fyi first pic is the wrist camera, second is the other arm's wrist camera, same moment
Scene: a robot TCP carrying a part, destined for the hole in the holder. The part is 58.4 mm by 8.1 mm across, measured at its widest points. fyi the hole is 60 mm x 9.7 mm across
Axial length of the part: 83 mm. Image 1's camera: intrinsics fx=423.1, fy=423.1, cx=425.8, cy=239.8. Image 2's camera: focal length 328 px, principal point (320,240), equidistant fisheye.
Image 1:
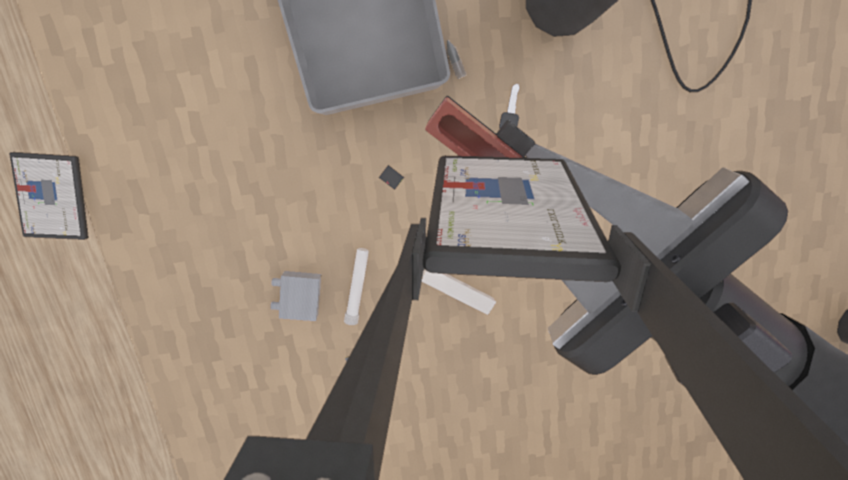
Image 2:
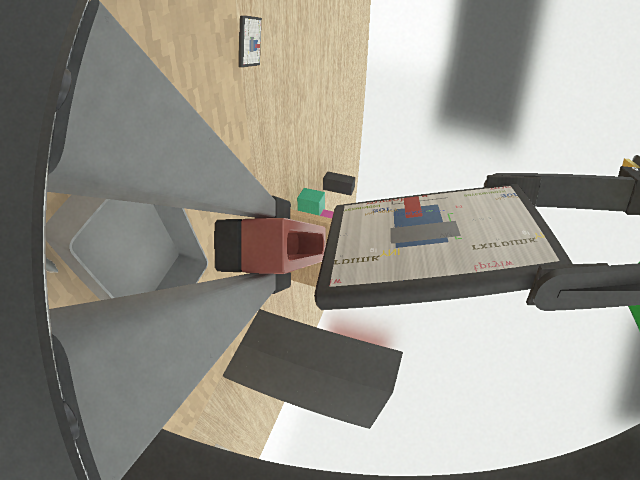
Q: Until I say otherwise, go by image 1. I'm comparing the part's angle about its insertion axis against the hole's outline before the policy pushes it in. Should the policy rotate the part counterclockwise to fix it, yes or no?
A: No.

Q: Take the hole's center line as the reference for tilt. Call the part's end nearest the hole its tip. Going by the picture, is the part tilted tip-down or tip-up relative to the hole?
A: tip-up

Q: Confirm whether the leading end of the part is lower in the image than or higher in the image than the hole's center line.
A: Lower

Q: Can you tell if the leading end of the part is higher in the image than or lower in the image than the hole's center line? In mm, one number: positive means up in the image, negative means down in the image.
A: -0.9

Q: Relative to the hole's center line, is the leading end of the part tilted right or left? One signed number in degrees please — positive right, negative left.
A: 1

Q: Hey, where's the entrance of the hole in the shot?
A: (490,158)

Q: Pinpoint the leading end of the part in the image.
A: (501,164)

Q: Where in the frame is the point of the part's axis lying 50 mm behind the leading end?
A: (510,216)

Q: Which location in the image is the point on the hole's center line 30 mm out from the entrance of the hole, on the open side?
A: (495,175)

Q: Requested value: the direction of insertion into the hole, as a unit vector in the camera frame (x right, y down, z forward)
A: [0.07, -0.41, 0.91]

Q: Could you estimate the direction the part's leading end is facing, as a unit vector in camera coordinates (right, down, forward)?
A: [0.08, -0.53, 0.85]

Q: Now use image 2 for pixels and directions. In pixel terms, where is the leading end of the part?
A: (327,249)

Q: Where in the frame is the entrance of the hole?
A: (309,244)

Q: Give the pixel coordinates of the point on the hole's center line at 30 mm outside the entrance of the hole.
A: (386,244)

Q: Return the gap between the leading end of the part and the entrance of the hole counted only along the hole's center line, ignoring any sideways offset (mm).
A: 8.0 mm

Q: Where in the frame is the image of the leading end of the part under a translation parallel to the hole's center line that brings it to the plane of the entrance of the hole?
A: (307,249)

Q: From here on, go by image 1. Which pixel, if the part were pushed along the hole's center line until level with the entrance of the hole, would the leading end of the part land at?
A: (499,160)
